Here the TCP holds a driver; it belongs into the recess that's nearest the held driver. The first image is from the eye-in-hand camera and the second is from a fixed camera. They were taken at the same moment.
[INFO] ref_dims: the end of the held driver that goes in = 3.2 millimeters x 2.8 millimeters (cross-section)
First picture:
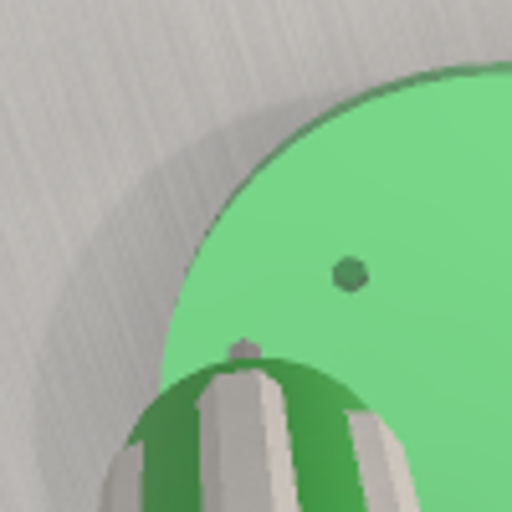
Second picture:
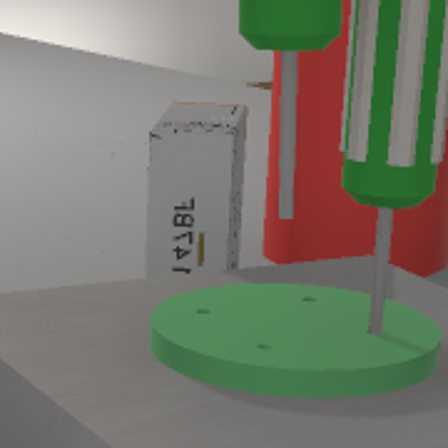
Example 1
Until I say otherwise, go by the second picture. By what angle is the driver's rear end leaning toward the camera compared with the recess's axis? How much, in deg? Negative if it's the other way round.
-4

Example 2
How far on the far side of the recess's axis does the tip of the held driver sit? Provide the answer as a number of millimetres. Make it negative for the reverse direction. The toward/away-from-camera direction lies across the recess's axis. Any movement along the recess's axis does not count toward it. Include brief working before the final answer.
The second picture: leading end at (285, 218), recess at (264, 346)
The first picture: leading end at (243, 356), recess at (350, 274)
Let g be the gap along the axis, d the offset away from the second picture's camera, and s the offset to the right in the second picture
s ≈ 2.7 mm
In the second picture it looks 26.6 mm out along the axis: 0.95 g + 0.31 d = 26.6
In the first picture it looks -8.6 mm across the axis (right is positive): 0.93 d - 0.36 s = -8.6
Solving: g = 30.7 mm, d = -8.2 mm
So: -8.2

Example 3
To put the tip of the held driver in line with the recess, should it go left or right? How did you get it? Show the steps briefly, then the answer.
Leading end at (285, 218), recess at (264, 346)
Gap along the axis ≈ 30.6 mm
Pushed straight in, it lands at (276, 359)
Its miss has a component of 12.5 px right
Scale that way ≈ 4.64 px/mm
Offset = 12.5 / 4.64 = 2.7 mm
So: Left

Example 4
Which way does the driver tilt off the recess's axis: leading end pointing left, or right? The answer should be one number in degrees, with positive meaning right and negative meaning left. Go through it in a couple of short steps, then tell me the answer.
Leading end at (285, 218)
30 mm back along its center line: (289, 69)
If it were straight, that would be at (295, 70)
The difference has a component of 6.5 px left
At about 5.01 px/mm, that's 6.5 / 5.01 = 1.3 mm
Its rear end leans asin(1.3 / 30) = 2° that way, so its leading end points right
So: 2

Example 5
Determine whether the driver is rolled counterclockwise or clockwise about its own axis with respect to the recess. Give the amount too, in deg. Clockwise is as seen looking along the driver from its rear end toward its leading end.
Hard to tell from this view: probably between 39° clockwise and 2° clockwise. A closer look or another angle would help.

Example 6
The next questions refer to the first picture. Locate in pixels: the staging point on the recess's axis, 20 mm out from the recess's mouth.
(346, 332)

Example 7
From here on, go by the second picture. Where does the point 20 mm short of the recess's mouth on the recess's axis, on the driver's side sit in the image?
(270, 257)

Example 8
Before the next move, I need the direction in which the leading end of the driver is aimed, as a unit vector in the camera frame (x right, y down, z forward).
[0.00, 0.95, 0.32]

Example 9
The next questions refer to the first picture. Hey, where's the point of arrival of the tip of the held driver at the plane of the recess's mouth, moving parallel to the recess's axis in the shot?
(260, 265)

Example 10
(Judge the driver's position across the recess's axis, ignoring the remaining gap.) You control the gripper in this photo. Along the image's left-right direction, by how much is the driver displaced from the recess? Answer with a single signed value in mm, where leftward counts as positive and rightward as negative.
+8.5 mm
